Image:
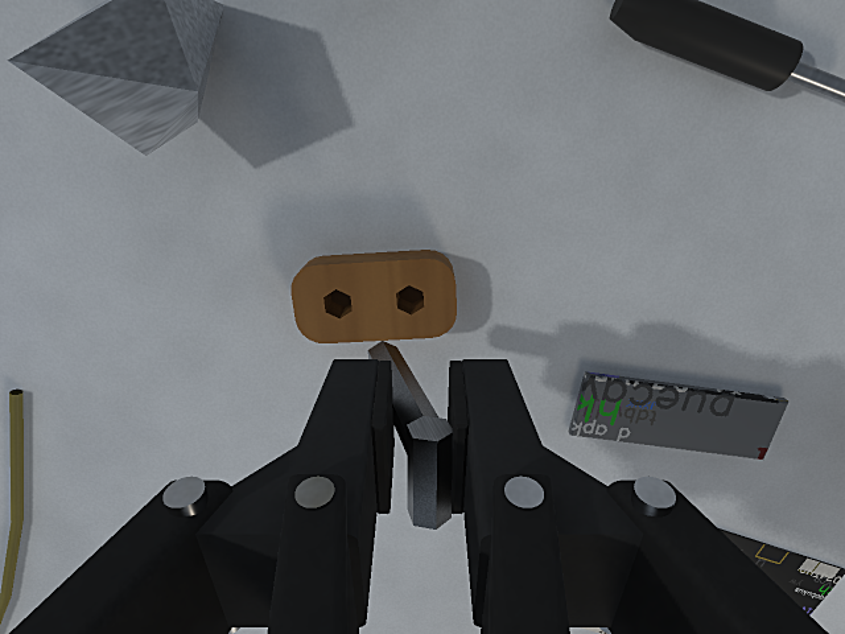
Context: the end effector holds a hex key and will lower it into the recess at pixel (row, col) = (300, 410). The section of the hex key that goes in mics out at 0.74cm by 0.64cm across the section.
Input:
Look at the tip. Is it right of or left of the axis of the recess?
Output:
left
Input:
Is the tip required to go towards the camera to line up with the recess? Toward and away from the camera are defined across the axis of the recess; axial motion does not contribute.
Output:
yes
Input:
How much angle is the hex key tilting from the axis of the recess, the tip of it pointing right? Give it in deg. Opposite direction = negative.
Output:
-17
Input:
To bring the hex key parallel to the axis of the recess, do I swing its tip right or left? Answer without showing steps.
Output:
right
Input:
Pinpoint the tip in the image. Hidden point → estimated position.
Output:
[382, 355]
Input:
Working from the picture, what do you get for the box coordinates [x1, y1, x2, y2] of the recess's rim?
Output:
[396, 286, 424, 314]
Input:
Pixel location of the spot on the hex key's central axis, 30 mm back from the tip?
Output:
[419, 427]
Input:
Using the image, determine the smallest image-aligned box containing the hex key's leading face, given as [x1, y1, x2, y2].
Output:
[369, 342, 394, 367]
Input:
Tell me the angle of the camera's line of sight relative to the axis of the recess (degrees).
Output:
18 degrees
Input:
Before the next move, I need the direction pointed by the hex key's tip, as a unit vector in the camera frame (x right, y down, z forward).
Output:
[-0.28, -0.33, 0.90]
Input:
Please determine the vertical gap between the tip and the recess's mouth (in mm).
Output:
18.9 mm
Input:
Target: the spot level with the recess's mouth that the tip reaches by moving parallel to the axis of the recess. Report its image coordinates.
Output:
[388, 324]
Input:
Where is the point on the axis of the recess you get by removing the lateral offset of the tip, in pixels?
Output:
[407, 327]
